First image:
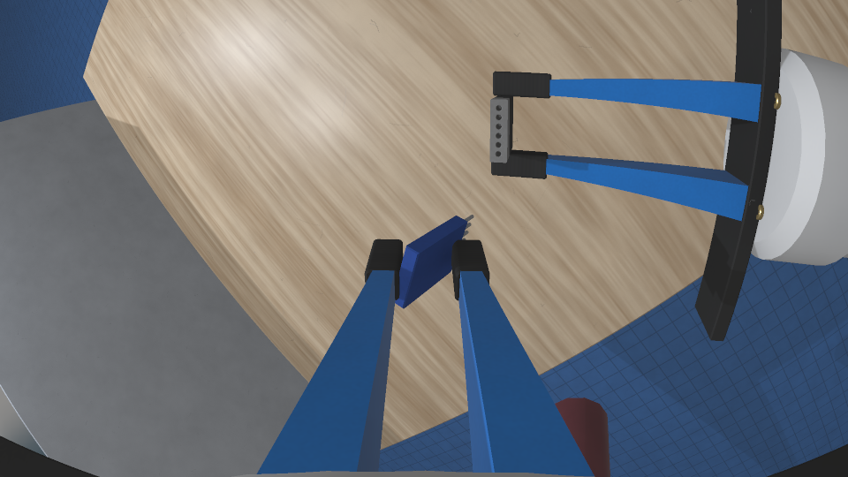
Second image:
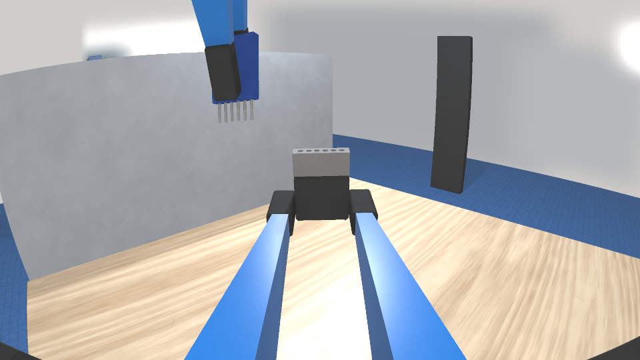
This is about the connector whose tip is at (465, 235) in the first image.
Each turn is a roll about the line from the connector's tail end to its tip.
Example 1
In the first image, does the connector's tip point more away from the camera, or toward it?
Away
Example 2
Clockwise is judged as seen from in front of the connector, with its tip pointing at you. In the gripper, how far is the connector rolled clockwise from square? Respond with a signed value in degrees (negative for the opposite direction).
-16
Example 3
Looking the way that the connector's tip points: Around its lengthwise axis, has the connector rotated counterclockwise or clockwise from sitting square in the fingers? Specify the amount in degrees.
16° clockwise
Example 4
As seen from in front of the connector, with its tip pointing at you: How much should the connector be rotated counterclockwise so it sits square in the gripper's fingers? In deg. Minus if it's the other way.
-16
